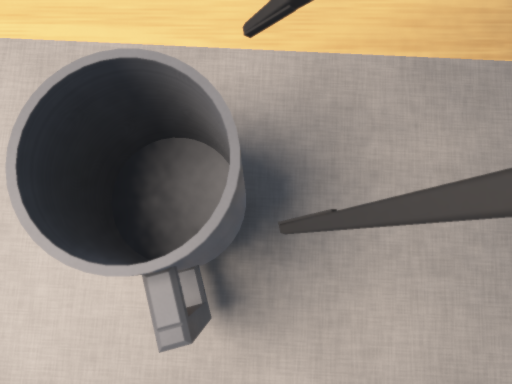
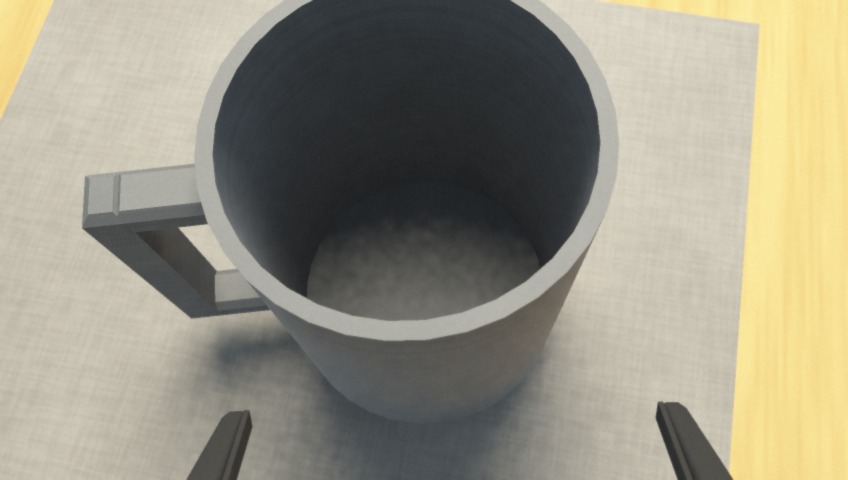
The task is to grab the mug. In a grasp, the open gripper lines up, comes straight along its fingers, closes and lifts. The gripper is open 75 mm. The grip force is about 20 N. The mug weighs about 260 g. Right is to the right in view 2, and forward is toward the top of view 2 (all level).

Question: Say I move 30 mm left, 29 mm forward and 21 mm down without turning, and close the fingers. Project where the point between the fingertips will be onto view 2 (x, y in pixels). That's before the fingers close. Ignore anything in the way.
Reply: (316, 297)

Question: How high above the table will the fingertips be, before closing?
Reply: 69 mm

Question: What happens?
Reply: A finger hits the mug on the way in.
